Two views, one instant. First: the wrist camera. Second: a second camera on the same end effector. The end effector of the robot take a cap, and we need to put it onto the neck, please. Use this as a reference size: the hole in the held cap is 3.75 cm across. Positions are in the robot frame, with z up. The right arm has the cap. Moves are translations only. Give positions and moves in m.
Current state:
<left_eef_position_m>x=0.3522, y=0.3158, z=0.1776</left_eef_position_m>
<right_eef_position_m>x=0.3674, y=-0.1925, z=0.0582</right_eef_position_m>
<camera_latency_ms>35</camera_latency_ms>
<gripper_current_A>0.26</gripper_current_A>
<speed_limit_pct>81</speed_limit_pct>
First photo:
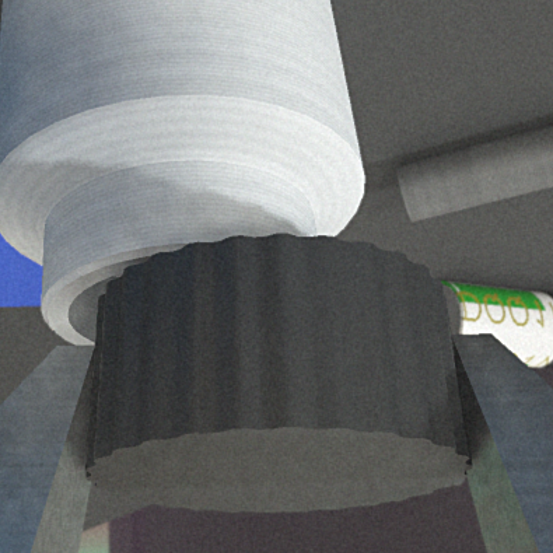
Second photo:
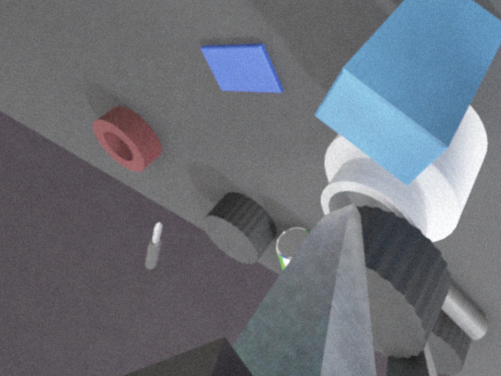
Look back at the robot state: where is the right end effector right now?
x=0.3674, y=-0.1925, z=0.0582
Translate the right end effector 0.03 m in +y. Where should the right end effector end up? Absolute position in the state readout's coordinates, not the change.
x=0.3674, y=-0.1625, z=0.0582
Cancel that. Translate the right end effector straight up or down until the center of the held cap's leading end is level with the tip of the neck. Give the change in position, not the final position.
x=0.0000, y=0.0000, z=-0.0030
